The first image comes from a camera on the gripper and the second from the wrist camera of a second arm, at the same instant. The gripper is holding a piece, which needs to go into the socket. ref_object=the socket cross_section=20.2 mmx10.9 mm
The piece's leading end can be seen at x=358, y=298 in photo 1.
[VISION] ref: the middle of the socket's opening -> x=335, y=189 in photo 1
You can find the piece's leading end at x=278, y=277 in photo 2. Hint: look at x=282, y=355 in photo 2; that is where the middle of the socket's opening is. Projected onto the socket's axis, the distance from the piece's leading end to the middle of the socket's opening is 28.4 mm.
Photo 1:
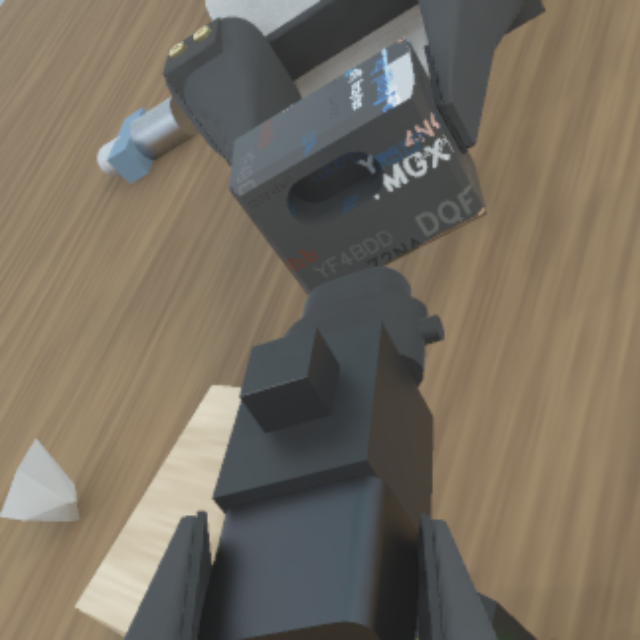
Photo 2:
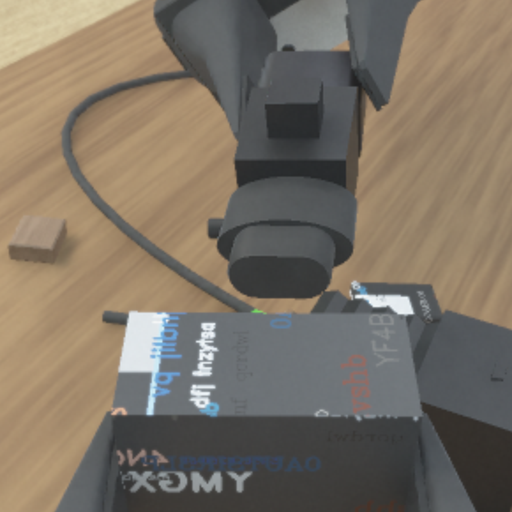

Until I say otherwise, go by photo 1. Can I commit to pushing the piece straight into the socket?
No. Tilt the piece's back end 7.2° to the right and 2.1° toward the viewer, pivoting on its tip. Roll it 5.1° anticlockwise, as seen from its back end. Shift the piece 0.34 cm to the left and 0.57 cm toward the viewer. Then guide it straight in.

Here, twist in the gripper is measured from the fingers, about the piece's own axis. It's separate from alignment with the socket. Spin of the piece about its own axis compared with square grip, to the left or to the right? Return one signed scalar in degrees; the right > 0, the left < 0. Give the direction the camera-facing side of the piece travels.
-27.4
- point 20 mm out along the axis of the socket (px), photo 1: x=336, y=245
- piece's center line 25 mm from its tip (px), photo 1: x=343, y=393
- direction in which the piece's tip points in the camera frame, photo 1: [0.12, -0.73, 0.67]
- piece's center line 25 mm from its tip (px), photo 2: x=293, y=201
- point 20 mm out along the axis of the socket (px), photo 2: x=281, y=277
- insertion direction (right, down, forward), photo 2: [0.01, 0.70, -0.72]
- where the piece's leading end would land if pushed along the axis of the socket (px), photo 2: x=279, y=384
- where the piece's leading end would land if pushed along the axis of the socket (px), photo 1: x=353, y=215
